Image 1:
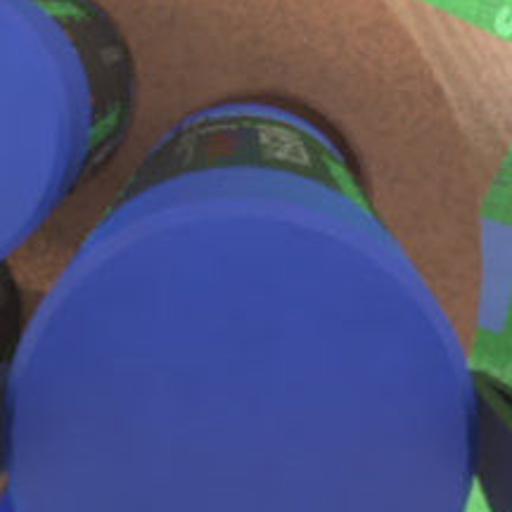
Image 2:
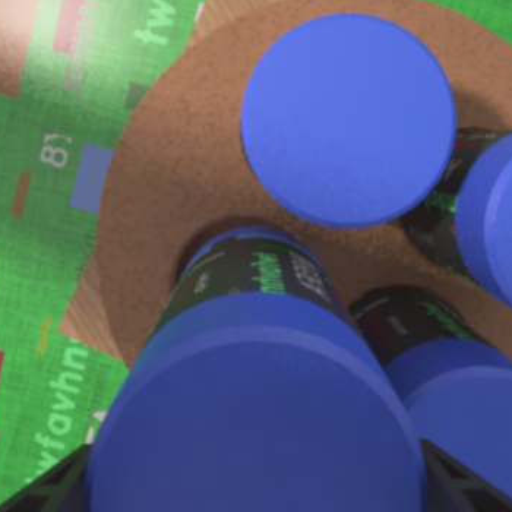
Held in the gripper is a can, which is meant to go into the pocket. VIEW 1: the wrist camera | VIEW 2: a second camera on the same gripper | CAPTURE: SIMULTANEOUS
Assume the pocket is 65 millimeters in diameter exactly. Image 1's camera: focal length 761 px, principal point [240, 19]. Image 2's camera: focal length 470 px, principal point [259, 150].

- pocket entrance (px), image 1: [259, 201]
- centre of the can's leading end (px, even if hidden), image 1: [243, 217]
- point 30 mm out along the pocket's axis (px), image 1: [261, 230]
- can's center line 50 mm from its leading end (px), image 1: [242, 280]
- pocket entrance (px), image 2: [244, 287]
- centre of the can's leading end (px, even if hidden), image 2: [254, 301]
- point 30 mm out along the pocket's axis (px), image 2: [242, 310]
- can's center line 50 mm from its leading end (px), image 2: [255, 354]
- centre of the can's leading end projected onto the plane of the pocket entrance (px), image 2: [254, 288]
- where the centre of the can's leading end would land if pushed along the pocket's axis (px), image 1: [243, 200]
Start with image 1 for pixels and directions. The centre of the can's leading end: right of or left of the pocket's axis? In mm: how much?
left, 4.8 mm
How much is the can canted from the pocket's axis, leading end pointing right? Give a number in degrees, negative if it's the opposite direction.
0
